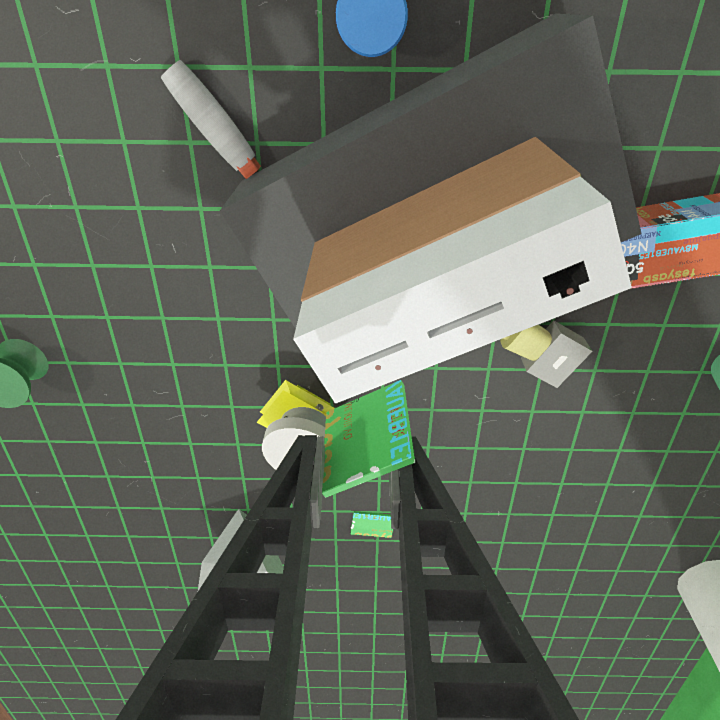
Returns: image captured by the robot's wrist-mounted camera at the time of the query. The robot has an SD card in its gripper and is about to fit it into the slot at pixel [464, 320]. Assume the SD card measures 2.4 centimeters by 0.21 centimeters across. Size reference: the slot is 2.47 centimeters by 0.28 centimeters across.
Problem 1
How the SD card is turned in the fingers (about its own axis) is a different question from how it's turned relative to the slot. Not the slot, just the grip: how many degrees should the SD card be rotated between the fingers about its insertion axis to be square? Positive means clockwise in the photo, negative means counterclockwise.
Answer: 28°

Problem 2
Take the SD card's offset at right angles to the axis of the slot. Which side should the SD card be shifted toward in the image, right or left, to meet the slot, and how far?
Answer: Right, 32.3 mm

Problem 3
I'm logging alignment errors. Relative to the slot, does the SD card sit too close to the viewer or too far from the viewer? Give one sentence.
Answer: It sits too far from the viewer.

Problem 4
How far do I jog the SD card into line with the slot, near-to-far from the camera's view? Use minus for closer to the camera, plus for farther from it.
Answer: -7.1 mm

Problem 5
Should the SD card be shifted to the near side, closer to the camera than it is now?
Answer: Yes

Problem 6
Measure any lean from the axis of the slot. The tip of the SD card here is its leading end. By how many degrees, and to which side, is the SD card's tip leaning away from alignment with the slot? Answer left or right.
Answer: 2 degrees, left
